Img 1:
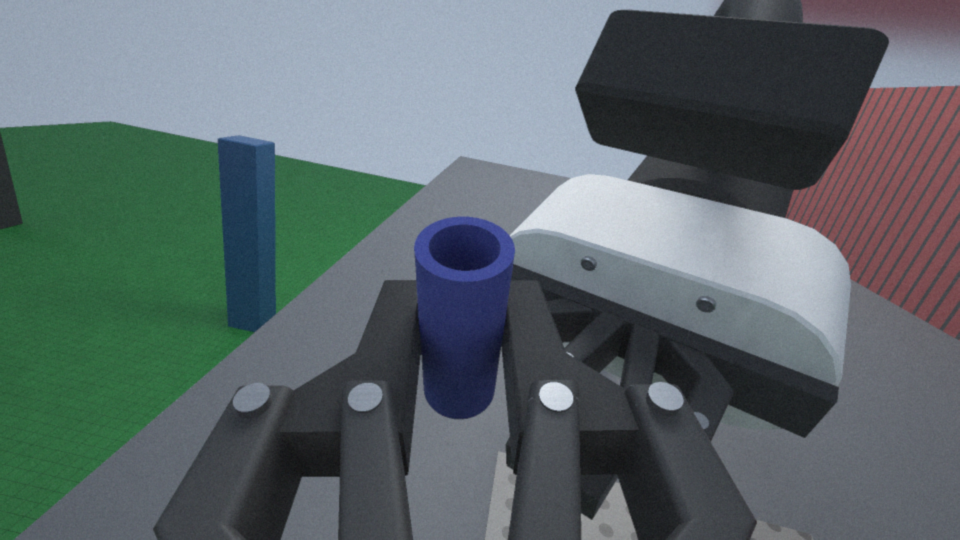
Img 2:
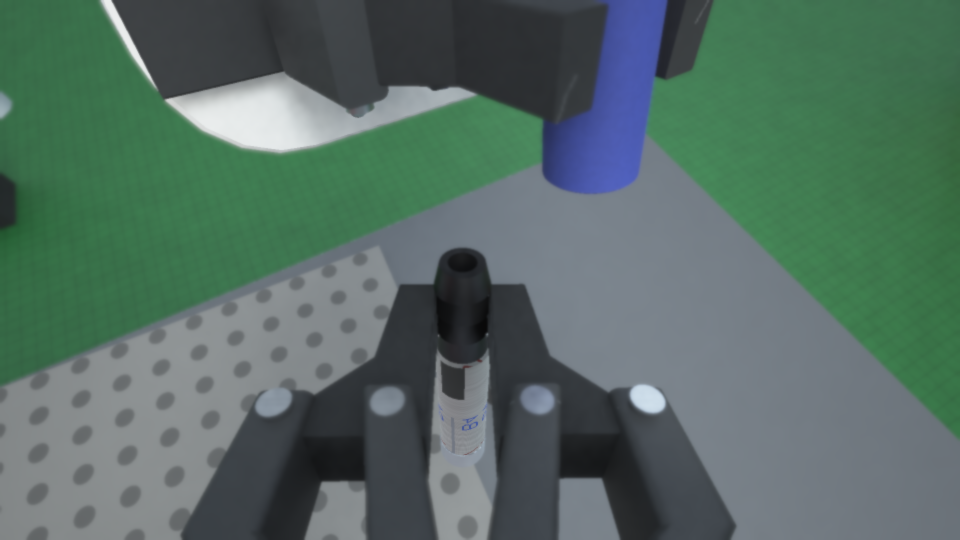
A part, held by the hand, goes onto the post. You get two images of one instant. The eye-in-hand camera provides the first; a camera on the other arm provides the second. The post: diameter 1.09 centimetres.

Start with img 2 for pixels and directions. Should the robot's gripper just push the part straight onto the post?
No. Swing the part's back end 7° right, pivoting on its leading end. Move the part 20 mm left and 11 mm closer to the camera. Then slide it straight on.
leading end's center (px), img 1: (459, 387)
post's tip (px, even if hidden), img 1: (556, 447)
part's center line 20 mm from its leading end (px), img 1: (461, 329)
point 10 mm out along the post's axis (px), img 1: (560, 421)
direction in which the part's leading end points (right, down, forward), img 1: [-0.04, 0.72, 0.69]
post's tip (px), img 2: (462, 262)
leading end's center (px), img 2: (589, 171)
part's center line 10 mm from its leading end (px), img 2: (594, 111)
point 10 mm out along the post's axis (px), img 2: (462, 215)
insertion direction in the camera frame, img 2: [-0.02, 0.74, 0.67]
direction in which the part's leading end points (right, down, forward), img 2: [0.10, 0.76, 0.64]
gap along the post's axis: 14 mm
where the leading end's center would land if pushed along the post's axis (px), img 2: (574, 237)
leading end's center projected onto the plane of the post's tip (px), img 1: (462, 423)
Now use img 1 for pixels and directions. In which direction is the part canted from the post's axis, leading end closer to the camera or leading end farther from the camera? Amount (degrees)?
5° farther
